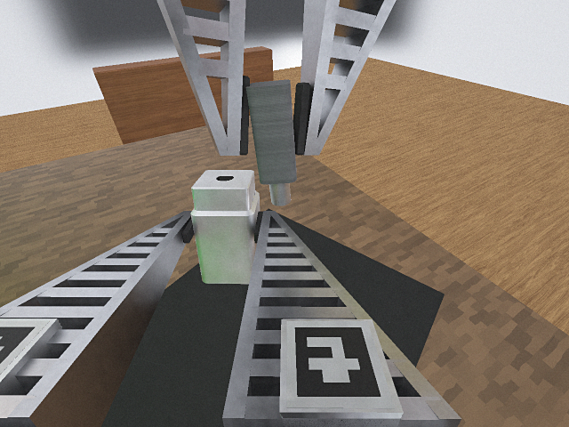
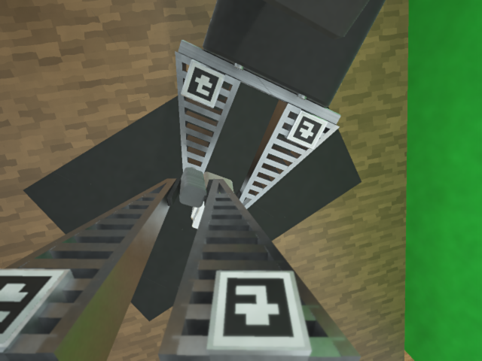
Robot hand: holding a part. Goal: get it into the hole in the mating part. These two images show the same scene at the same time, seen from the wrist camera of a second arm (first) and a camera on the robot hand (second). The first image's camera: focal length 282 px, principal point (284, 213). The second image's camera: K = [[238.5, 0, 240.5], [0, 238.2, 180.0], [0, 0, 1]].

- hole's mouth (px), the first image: (224, 178)
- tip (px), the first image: (281, 201)
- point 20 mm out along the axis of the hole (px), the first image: (219, 120)
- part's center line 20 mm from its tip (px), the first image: (273, 128)
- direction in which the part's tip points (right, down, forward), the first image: [0.09, 0.85, 0.53]
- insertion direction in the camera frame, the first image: [0.00, 0.89, 0.45]
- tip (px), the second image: (191, 171)
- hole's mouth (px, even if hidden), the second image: (212, 219)
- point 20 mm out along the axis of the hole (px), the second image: (212, 241)
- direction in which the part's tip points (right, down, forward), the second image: [-0.20, -0.37, 0.91]
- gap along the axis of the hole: 2.0 mm
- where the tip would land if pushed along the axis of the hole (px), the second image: (192, 170)
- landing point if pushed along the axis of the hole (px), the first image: (281, 207)
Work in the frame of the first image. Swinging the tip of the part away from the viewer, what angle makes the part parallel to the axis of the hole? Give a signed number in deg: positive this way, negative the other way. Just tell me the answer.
-5
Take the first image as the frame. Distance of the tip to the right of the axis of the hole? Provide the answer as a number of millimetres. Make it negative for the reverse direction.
17.0
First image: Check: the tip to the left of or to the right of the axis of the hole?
right
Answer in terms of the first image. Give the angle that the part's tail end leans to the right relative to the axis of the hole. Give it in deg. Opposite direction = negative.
-5
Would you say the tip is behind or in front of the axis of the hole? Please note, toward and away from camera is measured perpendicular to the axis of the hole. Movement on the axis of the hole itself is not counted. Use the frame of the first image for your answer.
in front
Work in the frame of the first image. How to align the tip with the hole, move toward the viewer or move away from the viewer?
away
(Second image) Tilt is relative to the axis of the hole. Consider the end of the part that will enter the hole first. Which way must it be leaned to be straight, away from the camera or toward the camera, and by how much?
Toward the camera, 4°
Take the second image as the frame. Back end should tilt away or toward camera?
away
